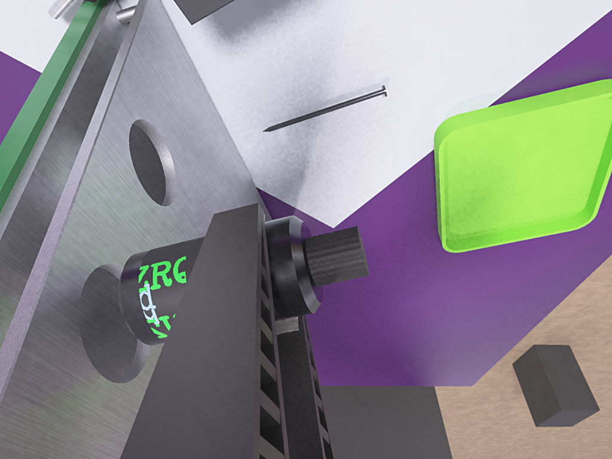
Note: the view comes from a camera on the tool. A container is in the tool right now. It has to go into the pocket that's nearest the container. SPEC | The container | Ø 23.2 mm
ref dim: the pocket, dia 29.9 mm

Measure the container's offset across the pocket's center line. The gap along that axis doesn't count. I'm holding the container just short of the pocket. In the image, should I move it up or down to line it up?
down
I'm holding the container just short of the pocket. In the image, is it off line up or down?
up
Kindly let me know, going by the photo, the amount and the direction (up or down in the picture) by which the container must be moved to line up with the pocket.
Down, 4.1 mm
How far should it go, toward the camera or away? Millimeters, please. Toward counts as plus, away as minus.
-0.8 mm
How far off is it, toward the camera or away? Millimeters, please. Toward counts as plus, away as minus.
+0.8 mm
